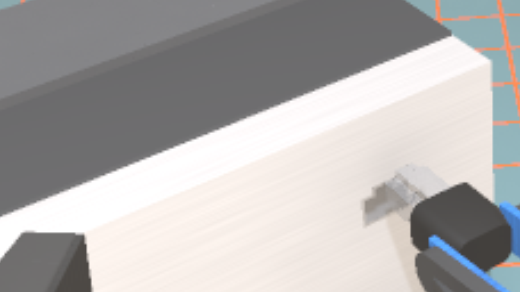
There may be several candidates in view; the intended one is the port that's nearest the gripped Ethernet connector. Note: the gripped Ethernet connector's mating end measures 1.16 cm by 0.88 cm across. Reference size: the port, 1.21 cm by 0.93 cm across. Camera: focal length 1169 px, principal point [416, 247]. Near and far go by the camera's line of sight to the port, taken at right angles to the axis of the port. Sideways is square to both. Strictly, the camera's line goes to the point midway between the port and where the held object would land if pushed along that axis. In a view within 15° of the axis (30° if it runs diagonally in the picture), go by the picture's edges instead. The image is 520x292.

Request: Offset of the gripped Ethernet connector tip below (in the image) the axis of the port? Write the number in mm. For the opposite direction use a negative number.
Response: -7

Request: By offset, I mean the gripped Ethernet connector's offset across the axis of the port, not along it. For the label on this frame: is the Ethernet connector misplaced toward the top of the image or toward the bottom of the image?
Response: Top

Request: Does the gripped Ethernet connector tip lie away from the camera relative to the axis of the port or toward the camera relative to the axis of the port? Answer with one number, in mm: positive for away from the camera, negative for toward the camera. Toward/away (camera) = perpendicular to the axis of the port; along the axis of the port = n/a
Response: -4

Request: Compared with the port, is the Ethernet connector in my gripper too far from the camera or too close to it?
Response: It's too close to the camera.

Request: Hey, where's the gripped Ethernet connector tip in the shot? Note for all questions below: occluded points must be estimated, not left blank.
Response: [405, 184]

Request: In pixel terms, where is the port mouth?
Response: [385, 203]

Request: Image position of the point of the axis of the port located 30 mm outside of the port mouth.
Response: [456, 265]

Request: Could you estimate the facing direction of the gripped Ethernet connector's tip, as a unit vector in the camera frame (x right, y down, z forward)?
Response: [-0.56, -0.51, 0.65]

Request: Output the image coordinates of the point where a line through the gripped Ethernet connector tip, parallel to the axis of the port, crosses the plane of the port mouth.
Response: [394, 175]
